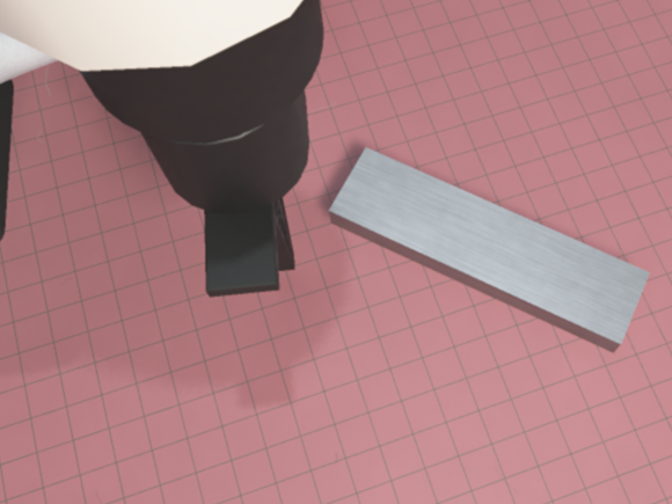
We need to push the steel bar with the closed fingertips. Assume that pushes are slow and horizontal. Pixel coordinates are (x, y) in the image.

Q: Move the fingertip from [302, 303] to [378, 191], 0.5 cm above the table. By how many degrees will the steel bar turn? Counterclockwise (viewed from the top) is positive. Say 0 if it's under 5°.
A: -18
